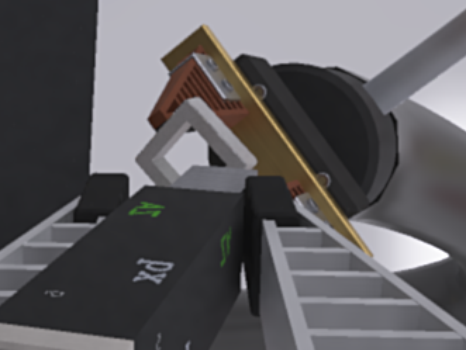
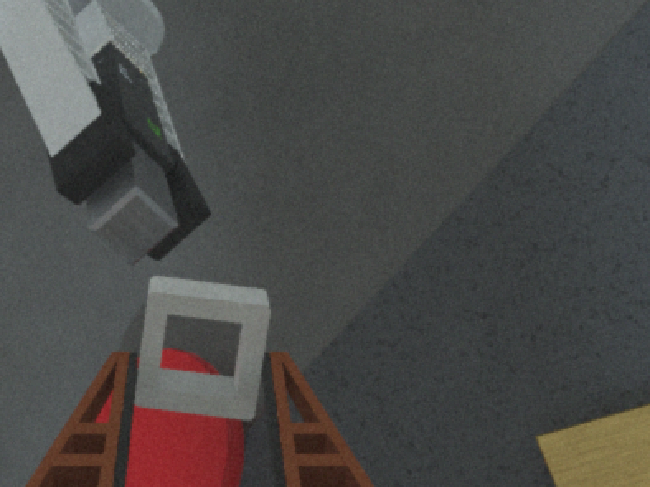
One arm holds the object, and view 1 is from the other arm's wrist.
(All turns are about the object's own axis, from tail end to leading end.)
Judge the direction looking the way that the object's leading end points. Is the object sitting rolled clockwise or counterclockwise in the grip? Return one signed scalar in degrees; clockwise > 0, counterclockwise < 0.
8
